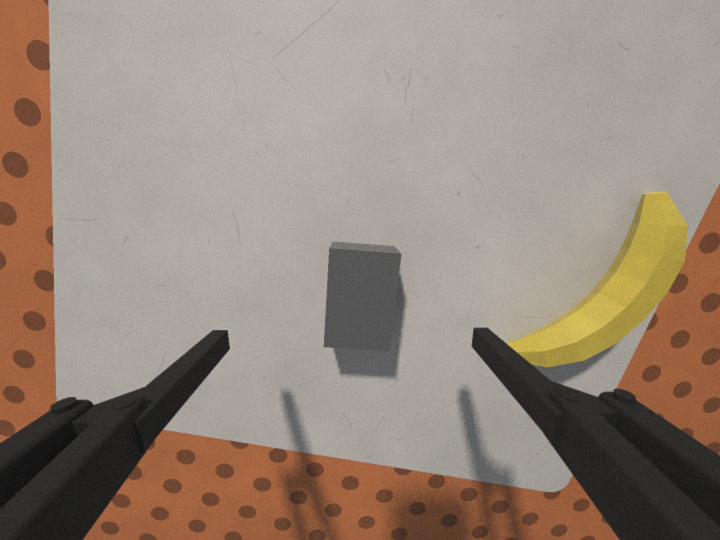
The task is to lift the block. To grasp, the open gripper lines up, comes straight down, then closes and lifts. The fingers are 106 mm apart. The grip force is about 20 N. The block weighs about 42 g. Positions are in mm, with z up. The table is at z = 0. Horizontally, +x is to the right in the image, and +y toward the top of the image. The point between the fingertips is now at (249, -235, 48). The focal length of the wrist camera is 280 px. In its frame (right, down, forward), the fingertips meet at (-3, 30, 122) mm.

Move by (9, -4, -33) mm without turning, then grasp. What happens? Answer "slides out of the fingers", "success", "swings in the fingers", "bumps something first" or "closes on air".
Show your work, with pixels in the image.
Open fingertips: (271, 317) and (462, 316)
Their height above the table: 15 mm
Way in: clear.
The fingers overlap it by 9 mm from their tips.
Width at the pads: 34 mm
Once gripped, the pads press on it head-on.
Weight: about 42 g
Center of mass: (360, 294), 12 mm horizontally from the middle of where it's gripped
The pads can hold that.
Answer: success
